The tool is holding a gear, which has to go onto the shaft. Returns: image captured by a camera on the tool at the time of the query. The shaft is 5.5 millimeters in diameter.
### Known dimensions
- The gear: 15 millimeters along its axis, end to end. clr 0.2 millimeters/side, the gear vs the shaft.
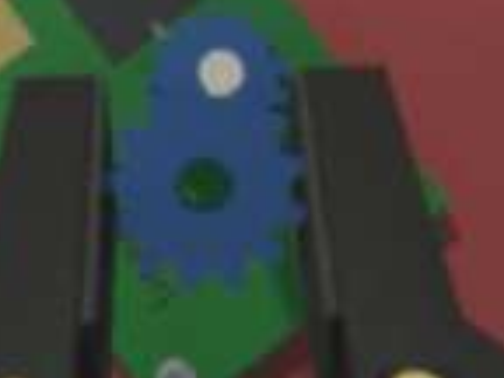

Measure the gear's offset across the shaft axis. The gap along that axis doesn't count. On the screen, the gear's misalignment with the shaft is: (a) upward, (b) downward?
(b) downward
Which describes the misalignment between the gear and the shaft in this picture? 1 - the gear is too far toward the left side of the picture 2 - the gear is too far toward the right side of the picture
1
